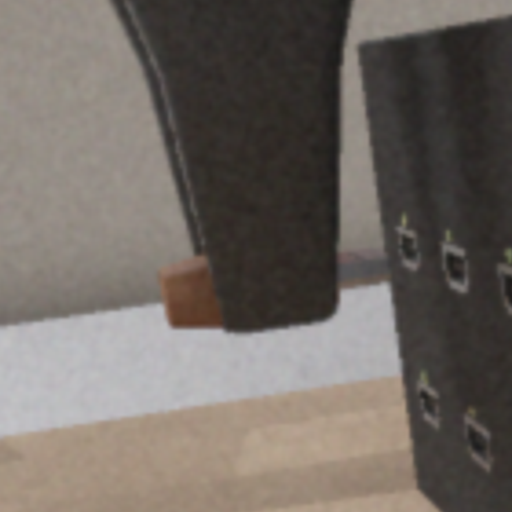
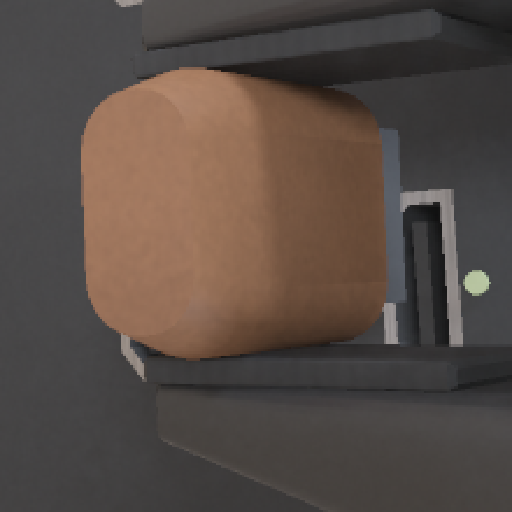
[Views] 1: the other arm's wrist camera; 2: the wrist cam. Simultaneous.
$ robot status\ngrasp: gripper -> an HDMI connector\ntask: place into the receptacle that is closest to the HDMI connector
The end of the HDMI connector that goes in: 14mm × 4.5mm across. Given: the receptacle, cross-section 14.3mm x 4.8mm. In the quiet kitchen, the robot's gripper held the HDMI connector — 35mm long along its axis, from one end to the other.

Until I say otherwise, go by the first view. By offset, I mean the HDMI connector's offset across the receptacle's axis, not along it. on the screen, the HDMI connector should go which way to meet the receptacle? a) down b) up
a
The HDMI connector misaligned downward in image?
No
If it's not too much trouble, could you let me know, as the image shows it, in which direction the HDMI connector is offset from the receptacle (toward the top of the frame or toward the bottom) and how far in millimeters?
Toward the top of the frame, 2.2 mm
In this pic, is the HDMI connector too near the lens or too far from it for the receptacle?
Too far
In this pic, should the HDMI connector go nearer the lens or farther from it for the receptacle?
Nearer
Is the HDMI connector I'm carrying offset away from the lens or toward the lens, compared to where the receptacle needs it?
It's offset away from the lens.
